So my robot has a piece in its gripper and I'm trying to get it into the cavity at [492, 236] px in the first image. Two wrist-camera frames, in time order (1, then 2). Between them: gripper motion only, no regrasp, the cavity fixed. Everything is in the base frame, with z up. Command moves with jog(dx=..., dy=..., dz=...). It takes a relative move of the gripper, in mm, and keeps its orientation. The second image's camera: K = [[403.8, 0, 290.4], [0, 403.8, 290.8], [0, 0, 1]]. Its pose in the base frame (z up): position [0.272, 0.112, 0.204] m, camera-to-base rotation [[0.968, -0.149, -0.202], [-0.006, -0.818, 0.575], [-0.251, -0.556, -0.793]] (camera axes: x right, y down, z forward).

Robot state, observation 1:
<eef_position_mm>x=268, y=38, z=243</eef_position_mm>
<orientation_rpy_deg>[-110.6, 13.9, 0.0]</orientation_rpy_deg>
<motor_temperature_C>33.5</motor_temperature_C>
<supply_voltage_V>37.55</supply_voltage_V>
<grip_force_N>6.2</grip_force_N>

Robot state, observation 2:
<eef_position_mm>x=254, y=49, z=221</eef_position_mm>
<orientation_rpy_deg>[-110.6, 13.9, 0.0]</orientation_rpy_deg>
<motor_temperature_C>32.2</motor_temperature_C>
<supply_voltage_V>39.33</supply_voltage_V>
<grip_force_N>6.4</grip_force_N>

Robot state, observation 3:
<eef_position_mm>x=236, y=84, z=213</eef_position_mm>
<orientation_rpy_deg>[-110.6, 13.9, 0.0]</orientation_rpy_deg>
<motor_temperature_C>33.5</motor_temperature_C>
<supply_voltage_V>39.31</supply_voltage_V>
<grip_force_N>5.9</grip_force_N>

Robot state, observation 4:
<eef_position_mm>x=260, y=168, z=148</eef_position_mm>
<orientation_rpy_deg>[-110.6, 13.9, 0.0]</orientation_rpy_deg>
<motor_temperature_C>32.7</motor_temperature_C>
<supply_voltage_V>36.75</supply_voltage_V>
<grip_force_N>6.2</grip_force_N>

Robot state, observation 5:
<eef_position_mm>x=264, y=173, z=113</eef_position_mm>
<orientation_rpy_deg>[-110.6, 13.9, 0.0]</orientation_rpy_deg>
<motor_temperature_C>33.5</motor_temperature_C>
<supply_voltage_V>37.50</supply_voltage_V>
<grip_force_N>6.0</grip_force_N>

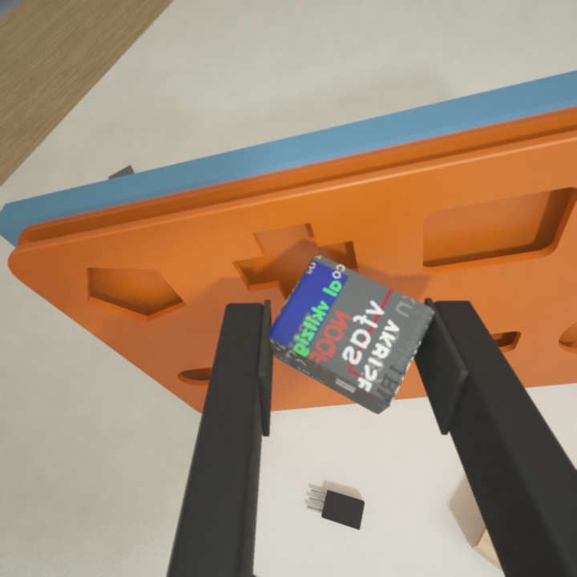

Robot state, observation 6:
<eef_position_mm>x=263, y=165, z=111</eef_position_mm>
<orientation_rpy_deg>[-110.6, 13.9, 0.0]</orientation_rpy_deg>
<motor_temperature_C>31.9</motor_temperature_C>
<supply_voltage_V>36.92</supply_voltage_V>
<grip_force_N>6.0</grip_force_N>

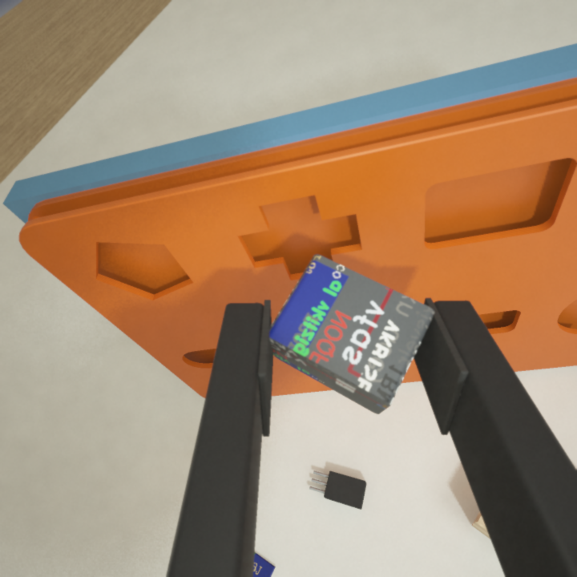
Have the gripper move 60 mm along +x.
jog(dx=60, dy=0, dz=0)

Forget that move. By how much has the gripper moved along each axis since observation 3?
x=27, y=81, z=-102
